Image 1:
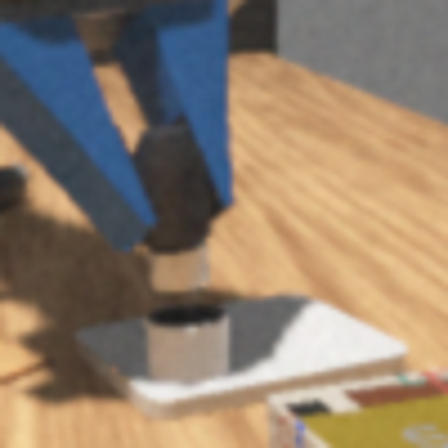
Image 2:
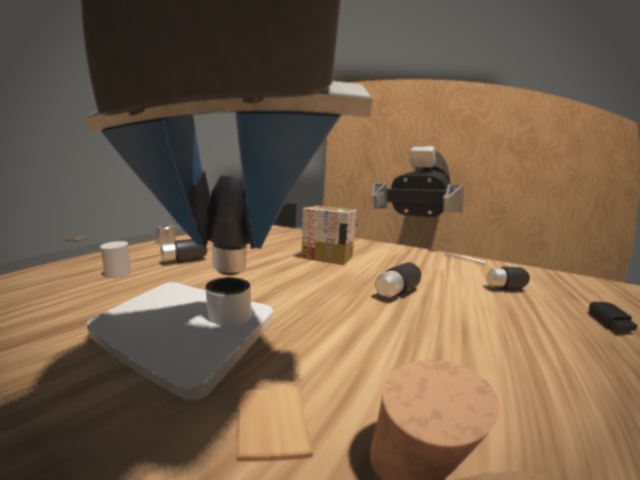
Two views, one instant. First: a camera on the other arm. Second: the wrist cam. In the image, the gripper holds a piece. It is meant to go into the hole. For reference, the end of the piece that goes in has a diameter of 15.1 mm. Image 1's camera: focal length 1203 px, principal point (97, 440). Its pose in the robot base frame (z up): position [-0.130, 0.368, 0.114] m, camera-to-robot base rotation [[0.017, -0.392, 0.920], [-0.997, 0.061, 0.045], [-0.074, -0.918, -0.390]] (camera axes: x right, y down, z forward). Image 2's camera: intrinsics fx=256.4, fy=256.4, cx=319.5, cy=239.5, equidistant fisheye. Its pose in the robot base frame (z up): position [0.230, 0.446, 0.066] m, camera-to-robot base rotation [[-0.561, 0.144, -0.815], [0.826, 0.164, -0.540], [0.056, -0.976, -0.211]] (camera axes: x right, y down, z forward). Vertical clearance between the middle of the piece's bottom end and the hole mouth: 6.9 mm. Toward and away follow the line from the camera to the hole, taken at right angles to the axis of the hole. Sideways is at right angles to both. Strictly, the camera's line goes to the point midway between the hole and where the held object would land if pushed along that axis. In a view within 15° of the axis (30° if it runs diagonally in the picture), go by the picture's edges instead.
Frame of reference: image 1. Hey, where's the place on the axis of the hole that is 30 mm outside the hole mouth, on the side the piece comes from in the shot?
(181, 199)

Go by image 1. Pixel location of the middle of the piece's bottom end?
(182, 290)

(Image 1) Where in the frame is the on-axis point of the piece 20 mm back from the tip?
(173, 213)

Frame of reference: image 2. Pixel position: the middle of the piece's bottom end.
(228, 271)

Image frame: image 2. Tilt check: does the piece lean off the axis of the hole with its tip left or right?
left

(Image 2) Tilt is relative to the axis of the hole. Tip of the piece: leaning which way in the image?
Left

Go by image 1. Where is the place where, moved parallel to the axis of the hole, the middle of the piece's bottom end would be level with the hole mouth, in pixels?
(183, 315)

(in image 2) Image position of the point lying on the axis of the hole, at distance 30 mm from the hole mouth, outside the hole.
(225, 218)

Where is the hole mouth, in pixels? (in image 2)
(227, 285)

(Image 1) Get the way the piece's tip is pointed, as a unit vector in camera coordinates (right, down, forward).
[0.14, 0.90, 0.42]

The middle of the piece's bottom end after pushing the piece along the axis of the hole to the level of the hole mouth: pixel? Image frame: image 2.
(229, 285)

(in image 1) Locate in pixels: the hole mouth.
(186, 315)

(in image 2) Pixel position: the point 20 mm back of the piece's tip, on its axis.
(230, 225)

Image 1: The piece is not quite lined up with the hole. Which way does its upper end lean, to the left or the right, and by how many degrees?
To the left, 4°

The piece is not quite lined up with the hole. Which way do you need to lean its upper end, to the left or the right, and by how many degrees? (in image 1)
To the right, 4°

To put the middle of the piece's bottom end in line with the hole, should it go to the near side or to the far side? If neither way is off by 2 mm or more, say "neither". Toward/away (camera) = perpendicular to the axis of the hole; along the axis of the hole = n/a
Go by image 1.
neither

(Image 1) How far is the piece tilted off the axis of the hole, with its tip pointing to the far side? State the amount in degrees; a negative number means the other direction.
+2

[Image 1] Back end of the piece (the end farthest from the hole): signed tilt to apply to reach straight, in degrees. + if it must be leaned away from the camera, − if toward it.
2°
